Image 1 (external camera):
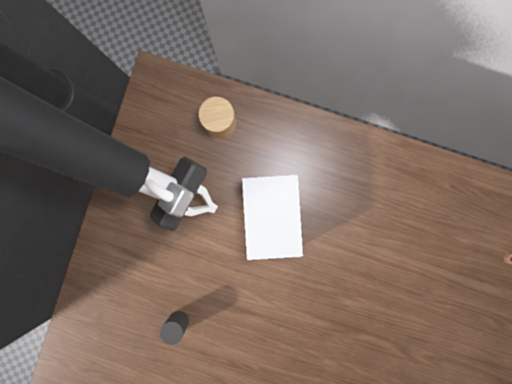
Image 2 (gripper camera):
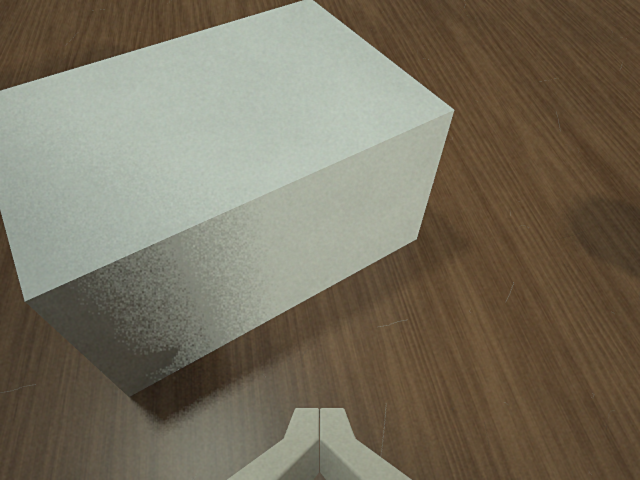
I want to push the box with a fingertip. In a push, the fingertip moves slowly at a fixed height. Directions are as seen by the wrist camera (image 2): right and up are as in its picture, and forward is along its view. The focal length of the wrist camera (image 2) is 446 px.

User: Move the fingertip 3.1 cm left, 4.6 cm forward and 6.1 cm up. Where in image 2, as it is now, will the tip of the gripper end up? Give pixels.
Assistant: (237, 215)

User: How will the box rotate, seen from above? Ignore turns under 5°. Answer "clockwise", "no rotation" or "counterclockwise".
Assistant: no rotation
